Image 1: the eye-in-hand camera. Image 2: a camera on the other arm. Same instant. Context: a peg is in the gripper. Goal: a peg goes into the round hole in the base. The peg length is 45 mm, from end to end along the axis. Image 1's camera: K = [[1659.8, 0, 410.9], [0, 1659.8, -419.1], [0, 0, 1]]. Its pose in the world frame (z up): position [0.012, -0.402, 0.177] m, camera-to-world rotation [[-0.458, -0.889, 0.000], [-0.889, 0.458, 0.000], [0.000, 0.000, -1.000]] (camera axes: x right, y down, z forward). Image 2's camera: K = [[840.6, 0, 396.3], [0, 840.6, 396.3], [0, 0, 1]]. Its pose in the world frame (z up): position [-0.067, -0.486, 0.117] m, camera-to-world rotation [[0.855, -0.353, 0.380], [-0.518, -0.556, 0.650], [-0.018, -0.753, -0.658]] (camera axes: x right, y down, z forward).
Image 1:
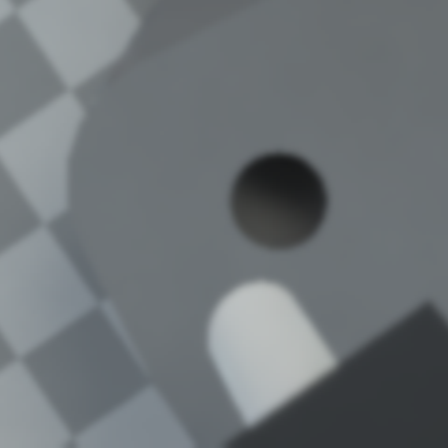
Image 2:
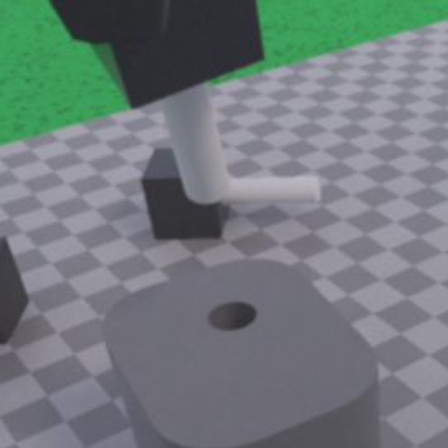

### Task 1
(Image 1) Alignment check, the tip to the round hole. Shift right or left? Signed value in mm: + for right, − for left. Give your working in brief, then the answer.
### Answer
Tip at [252, 326], round hole at [278, 201]
Gap along the axis ≈ 24.1 mm
Pushed straight in, it lands at [278, 203]
Its miss has a component of 0.5 px right
Scale that way ≈ 11.38 px/mm
Offset = 0.5 / 11.38 = 0.0 mm
=> 0.0

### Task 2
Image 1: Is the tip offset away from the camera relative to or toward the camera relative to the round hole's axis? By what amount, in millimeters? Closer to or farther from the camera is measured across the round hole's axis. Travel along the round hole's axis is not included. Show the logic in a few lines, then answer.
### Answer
Image 1: tip at [252, 326], round hole at [278, 201]
Image 2: tip at [208, 190], round hole at [232, 315]
Let g be the gap along the axis, d the offset away from image 1's camera, and s the offset to the right in image 1
s ≈ 0.0 mm
In image 1 it looks 8.8 mm out along the axis: 0.36 g + 0.93 d = 8.8
In image 2 it looks 19.8 mm out along the axis: 0.82 g + 0.22 d - 0.53 s = 19.8
Solving: g = 24.1 mm, d = 0.1 mm
=> away, 0.1 mm

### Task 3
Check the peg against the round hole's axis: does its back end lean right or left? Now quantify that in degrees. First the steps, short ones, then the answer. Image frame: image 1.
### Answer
Tip at [252, 326]
10 mm back along its center line: [288, 387]
If it were straight, that would be at [238, 392]
The difference has a component of 48.3 px right
At about 14.8 px/mm, that's 48.3 / 14.8 = 3.3 mm
Its back end leans asin(3.3 / 10) = 19° that way, so its tip points left
=> right, 19 deg

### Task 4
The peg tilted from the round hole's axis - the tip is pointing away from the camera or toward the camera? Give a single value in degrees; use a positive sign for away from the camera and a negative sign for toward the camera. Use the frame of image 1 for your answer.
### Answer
5
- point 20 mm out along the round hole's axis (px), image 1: [257, 299]
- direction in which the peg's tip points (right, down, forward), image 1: [-0.34, 0.01, 0.94]
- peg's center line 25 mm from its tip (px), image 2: [173, 55]
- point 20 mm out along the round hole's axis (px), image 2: [214, 213]
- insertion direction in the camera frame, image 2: [0.02, 0.75, 0.66]
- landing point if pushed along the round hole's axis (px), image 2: [231, 315]
